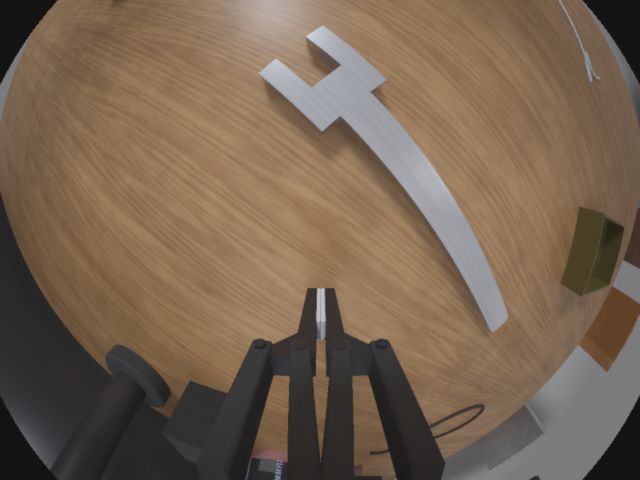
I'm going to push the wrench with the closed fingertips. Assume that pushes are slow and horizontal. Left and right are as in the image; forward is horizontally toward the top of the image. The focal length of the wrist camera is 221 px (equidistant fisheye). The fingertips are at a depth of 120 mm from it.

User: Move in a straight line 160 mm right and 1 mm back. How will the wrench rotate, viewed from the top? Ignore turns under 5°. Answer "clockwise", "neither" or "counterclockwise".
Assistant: counterclockwise

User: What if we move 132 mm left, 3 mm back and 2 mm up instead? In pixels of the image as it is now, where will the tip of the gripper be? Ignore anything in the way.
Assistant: (138, 288)
